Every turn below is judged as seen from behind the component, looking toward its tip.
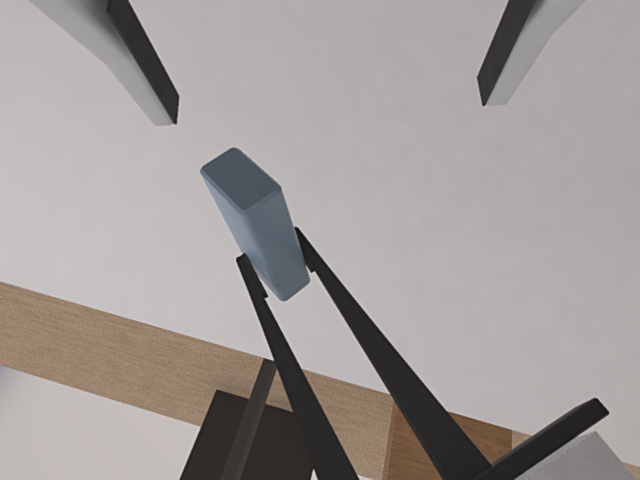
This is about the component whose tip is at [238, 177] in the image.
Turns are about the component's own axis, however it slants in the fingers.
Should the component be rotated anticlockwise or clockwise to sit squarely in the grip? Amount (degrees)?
11° anticlockwise
